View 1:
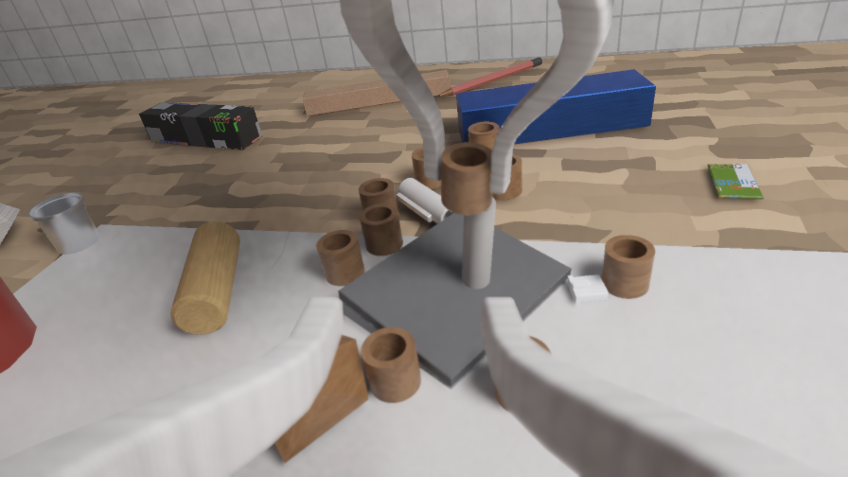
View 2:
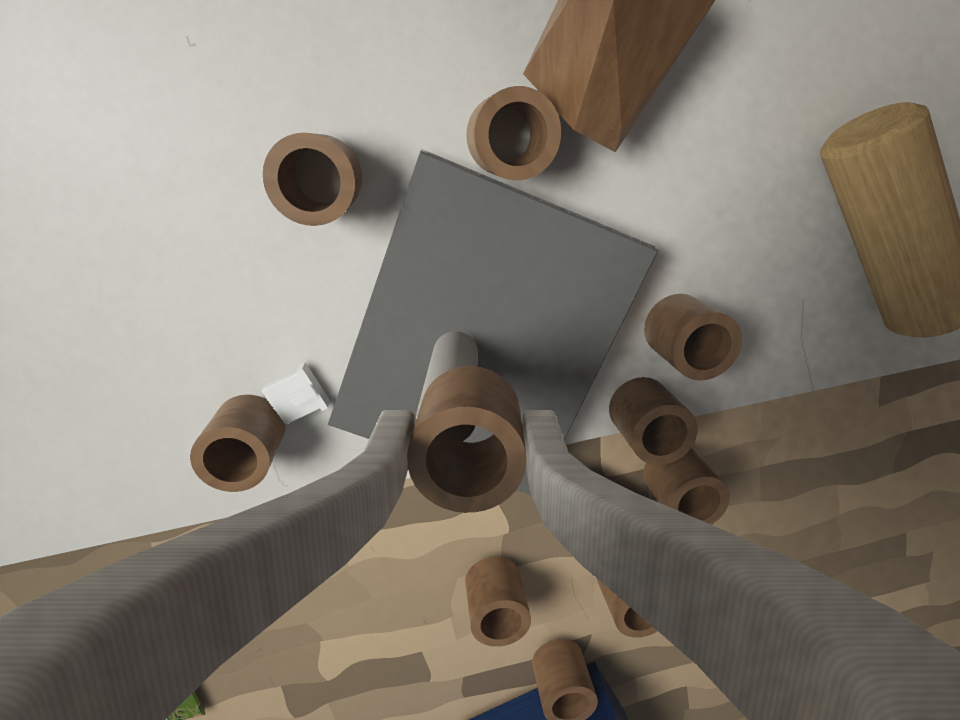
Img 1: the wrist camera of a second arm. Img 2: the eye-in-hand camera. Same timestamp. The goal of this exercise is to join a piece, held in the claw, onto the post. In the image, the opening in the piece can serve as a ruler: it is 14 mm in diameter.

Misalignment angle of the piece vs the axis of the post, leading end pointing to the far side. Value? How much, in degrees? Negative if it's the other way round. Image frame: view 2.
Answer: 0
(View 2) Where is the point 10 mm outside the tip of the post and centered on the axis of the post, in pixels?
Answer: (443, 440)
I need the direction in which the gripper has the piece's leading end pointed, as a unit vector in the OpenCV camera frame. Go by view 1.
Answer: [0.01, 0.76, 0.65]
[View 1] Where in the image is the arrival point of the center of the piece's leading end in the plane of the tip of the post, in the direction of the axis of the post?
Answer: (466, 202)
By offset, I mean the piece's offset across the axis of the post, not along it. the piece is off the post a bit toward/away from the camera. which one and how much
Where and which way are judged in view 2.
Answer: toward, 2.5 mm
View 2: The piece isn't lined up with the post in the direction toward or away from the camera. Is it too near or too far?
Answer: Too near
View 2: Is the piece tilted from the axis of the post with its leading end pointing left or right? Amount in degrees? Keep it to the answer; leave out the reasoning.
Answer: right, 1 deg
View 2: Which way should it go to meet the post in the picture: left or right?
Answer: Left
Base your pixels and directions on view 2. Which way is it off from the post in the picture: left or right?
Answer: Right
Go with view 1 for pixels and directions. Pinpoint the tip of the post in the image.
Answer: (479, 202)
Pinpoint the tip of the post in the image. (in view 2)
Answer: (446, 418)
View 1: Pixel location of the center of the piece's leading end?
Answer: (466, 199)
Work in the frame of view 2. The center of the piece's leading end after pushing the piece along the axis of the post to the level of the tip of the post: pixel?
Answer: (470, 409)
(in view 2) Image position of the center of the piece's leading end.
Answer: (470, 412)
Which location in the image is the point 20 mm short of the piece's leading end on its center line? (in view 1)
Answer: (468, 157)
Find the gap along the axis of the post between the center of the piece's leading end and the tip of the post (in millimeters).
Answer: 1.3 mm
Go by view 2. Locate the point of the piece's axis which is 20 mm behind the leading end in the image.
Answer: (466, 460)
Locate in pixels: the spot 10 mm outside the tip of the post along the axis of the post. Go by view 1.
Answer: (481, 181)
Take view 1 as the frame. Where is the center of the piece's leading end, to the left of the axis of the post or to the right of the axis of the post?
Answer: left
